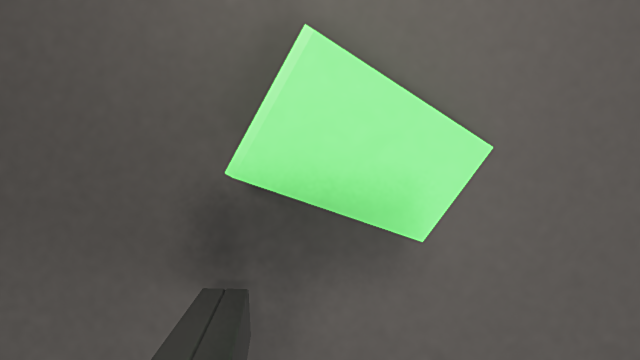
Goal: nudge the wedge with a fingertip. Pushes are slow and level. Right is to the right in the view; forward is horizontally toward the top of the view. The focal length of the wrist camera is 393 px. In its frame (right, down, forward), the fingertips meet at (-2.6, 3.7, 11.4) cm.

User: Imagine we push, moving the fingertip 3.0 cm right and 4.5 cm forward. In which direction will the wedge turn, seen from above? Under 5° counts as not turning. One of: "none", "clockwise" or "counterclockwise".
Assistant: none
